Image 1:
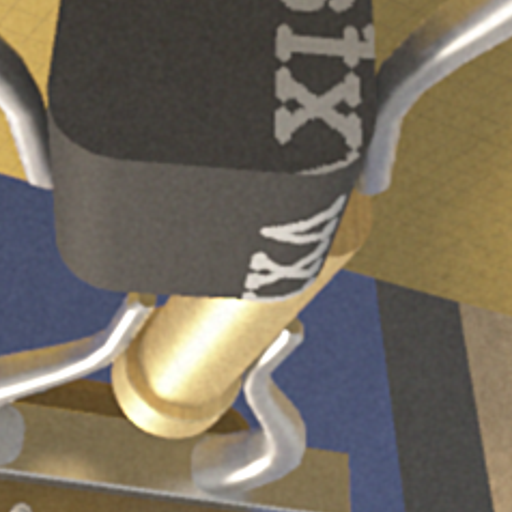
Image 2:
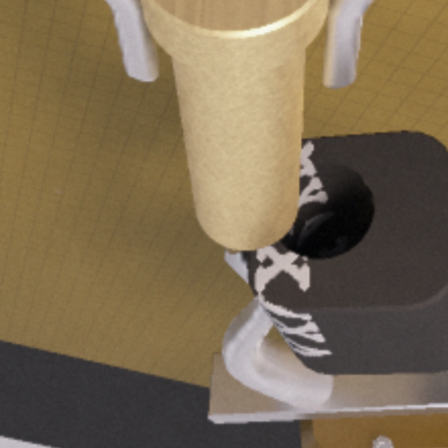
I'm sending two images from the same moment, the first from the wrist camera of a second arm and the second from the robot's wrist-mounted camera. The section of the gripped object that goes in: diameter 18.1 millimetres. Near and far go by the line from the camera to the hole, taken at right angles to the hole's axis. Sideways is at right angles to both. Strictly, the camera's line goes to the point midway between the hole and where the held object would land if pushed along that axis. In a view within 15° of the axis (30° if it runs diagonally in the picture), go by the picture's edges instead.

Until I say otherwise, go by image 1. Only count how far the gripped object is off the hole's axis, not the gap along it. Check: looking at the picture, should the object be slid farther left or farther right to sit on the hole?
Farther left

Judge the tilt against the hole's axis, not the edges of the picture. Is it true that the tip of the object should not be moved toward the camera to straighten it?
No

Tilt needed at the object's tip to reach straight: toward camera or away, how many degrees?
Toward, 5°

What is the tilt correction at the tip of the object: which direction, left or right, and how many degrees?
Left, 13°
